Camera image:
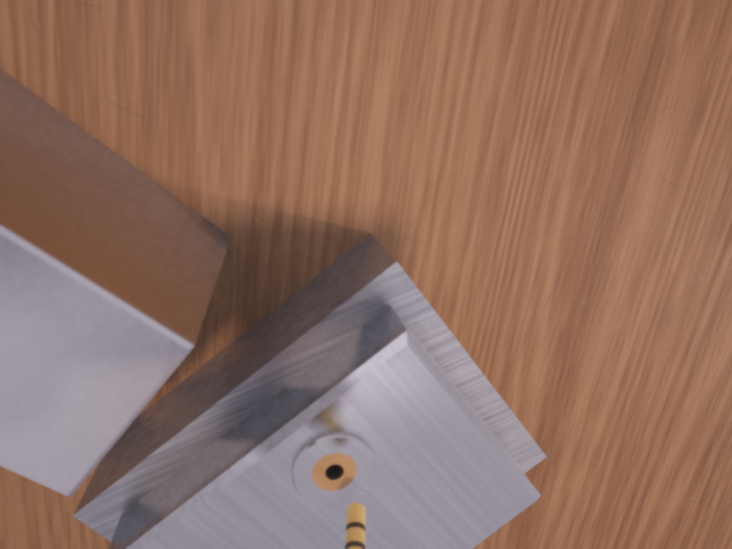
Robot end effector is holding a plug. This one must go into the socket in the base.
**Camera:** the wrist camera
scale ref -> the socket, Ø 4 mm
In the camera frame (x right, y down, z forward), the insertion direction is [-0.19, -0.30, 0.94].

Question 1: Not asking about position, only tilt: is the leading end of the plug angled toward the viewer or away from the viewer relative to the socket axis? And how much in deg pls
11 deg toward

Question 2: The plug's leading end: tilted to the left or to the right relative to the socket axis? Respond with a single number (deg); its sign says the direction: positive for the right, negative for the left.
+13

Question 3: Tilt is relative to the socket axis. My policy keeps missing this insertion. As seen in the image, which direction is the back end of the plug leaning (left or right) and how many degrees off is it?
Left, 13 degrees

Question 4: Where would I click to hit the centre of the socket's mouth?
(334, 472)

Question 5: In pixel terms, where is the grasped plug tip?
(356, 506)

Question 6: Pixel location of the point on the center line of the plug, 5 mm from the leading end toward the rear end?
(355, 531)

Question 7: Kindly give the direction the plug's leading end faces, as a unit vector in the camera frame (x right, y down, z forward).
[0.01, -0.50, 0.87]

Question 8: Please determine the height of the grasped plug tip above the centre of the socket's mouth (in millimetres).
10

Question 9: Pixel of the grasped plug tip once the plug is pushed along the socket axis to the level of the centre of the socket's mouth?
(347, 469)

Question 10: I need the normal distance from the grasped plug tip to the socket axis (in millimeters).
3

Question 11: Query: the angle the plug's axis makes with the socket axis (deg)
17
